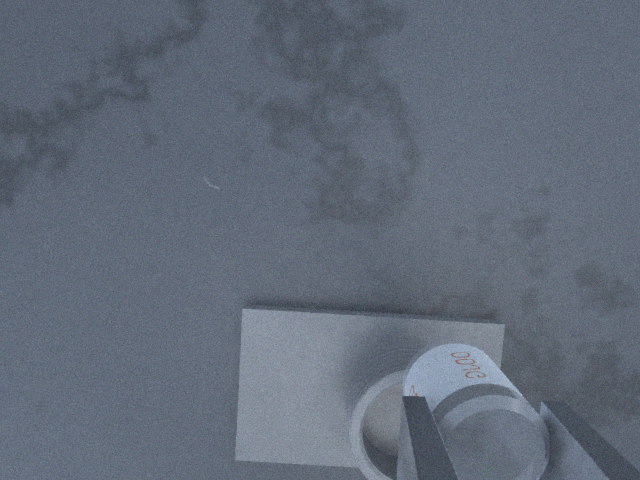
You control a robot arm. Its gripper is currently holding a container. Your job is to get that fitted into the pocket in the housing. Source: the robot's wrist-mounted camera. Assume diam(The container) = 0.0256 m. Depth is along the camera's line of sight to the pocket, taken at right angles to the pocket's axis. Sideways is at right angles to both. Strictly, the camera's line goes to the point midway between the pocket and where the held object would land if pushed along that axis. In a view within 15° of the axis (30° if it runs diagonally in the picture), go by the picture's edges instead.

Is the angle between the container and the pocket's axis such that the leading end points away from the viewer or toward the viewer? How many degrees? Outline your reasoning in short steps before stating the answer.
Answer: Leading end at x=447, y=380
30 mm back along its center line: x=484, y=442
If it were straight, that would be at x=482, y=432
The difference has a component of 10.9 px away from the viewer
At about 4.42 px/mm, that's 10.9 / 4.42 = 2.5 mm
Its rear end leans asin(2.5 / 30) = 5° that way, so its leading end points toward the viewer
=> 5° toward
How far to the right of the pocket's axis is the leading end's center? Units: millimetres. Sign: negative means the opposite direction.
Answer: +15.2
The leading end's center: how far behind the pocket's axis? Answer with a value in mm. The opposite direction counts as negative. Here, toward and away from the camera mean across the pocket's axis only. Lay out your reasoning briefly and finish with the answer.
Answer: Leading end at x=447, y=380, pocket at x=417, y=435
Gap along the axis ≈ 15.0 mm
Pushed straight in, it lands at x=434, y=361
Its miss has a component of 58.0 px toward the viewer
Scale that way ≈ 3.13 px/mm
Offset = 58.0 / 3.13 = 18.5 mm
=> -18.5
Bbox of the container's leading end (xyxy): [408, 343, 486, 416]
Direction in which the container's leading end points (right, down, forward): [-0.02, -0.18, 0.98]
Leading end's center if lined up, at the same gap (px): x=427, y=461
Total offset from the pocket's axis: 24.0 mm
